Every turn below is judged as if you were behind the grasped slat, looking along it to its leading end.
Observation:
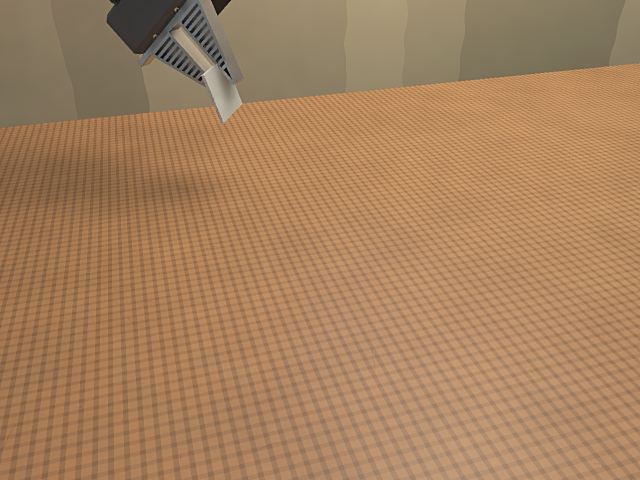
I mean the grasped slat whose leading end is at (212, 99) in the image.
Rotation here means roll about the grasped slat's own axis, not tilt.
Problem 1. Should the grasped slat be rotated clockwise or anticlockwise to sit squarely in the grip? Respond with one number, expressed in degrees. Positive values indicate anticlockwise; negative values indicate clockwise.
-28.6
